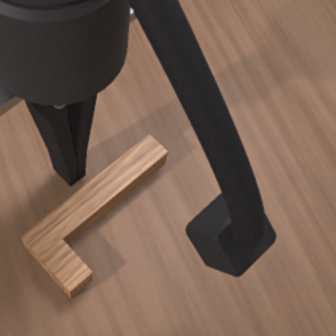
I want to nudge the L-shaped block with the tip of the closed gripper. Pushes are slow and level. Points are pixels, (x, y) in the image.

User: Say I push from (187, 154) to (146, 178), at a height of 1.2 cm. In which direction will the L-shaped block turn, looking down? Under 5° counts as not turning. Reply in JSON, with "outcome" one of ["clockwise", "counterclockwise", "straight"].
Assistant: {"outcome": "straight"}
